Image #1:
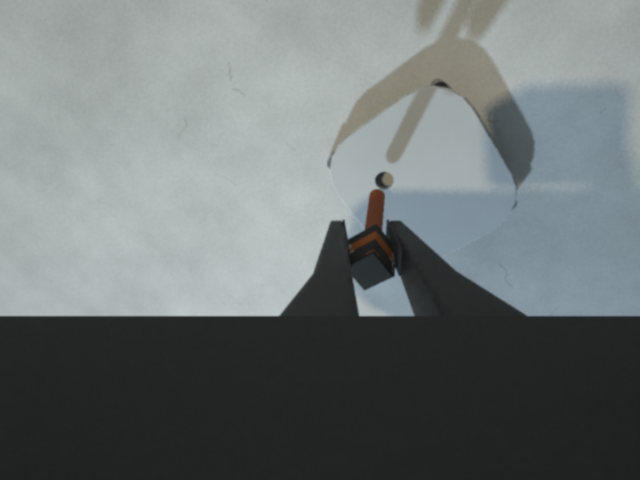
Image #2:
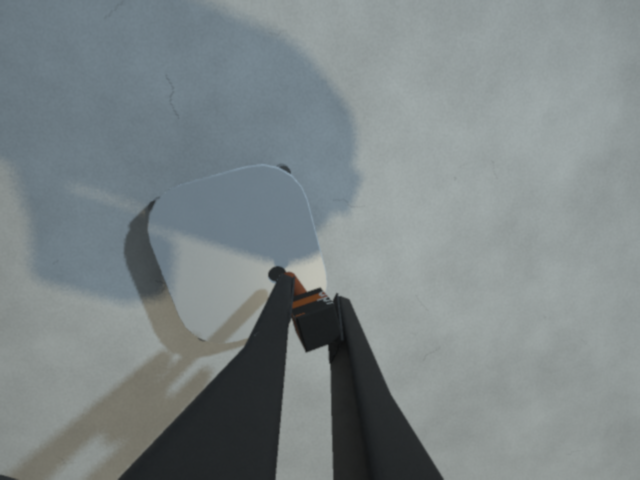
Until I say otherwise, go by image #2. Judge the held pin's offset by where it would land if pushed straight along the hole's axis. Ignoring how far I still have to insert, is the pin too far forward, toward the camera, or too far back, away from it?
It's too far forward.

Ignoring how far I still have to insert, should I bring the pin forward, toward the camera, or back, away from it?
I should bring it back.

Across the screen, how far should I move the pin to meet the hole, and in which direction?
3.4 mm to the left

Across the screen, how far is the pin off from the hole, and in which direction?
3.4 mm to the right

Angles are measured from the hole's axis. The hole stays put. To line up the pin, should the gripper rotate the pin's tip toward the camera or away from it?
Rotate the tip 3.6° toward the camera.

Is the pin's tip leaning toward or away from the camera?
It's leaning away from the camera.

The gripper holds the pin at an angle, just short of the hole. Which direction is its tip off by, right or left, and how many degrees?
Left, 5.4 degrees
